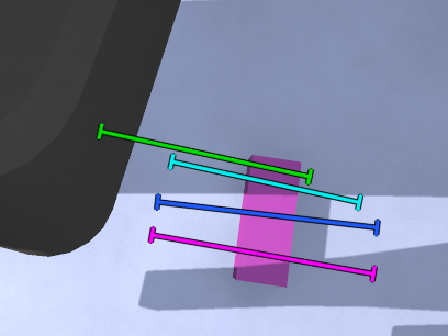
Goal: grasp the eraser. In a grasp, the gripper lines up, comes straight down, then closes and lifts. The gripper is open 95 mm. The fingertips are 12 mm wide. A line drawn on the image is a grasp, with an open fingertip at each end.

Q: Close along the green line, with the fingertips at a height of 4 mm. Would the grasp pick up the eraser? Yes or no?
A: No
